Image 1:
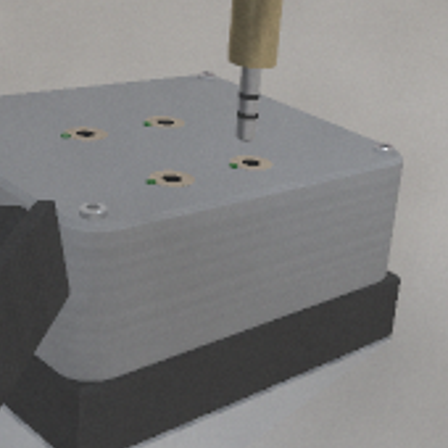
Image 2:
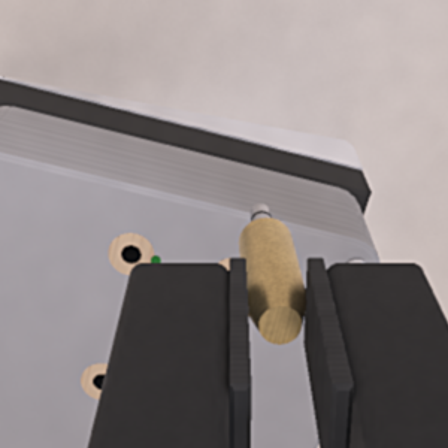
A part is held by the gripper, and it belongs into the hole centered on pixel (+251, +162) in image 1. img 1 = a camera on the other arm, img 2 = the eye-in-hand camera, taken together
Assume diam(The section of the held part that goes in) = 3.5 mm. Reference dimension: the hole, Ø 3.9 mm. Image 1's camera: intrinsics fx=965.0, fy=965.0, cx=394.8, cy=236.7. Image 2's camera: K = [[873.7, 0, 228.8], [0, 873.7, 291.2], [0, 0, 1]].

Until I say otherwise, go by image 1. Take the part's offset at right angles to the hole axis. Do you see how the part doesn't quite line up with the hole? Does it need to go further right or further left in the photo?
It needs to go further right.
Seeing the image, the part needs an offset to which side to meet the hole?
The right
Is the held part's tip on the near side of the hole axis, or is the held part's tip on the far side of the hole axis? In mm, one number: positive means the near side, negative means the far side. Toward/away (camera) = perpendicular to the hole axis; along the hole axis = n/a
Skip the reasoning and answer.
27.4
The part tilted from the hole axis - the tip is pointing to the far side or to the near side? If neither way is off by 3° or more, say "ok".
ok
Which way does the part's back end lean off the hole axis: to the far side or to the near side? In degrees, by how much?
Near side, 2°
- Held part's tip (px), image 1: [245, 139]
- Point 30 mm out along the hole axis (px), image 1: [264, 17]
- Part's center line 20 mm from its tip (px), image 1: [255, 26]
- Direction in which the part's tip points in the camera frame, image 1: [-0.15, 0.90, 0.42]
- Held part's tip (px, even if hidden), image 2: [259, 212]
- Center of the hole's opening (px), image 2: [131, 254]
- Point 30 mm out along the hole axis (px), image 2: [112, 330]
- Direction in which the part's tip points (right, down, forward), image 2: [-0.03, -0.42, 0.91]
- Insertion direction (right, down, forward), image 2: [0.00, -0.44, 0.90]
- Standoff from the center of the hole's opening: 13.9 mm
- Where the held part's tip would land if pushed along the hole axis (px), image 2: [257, 185]
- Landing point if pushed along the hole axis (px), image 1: [239, 212]
